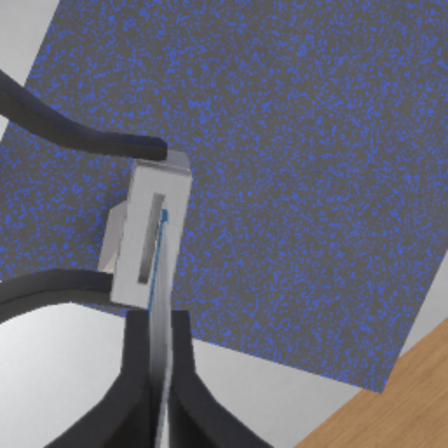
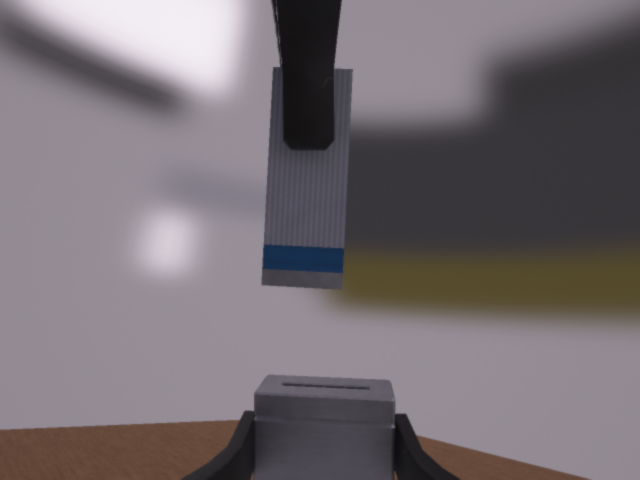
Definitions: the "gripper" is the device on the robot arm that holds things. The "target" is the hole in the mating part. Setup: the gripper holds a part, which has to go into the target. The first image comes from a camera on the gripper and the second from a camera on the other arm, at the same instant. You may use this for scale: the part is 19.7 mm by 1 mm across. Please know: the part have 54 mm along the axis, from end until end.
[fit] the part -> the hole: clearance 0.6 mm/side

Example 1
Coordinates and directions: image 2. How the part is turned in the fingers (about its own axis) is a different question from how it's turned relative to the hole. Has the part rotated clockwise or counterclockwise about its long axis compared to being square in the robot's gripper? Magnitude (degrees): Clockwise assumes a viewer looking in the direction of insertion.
9° clockwise
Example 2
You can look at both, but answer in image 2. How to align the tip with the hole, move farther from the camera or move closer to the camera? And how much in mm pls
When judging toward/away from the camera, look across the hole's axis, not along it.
0.9 mm closer
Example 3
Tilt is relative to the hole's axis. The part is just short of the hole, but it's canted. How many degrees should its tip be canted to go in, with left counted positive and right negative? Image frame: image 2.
-2°
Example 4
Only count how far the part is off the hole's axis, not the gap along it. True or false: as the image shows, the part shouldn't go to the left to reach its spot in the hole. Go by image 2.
True
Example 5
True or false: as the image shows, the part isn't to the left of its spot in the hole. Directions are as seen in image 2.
False
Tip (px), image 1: (157, 251)
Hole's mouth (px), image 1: (151, 239)
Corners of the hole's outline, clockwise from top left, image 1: (154, 193), (164, 195), (147, 284), (138, 283)
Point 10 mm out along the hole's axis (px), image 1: (150, 256)
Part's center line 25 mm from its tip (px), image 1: (157, 318)
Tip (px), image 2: (301, 287)
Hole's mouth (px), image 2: (325, 385)
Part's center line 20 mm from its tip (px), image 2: (305, 205)
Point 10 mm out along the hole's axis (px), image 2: (326, 343)
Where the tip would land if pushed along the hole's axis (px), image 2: (300, 384)
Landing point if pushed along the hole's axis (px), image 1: (157, 213)
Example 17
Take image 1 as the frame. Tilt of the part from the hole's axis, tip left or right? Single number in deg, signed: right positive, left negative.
0
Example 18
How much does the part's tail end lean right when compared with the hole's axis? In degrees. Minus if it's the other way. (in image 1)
0
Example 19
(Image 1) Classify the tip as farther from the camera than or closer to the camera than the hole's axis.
Closer
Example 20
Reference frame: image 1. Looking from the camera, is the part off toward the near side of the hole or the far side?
Near side
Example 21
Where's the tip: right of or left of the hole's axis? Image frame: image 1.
Right
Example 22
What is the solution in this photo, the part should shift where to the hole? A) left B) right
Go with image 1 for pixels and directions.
A
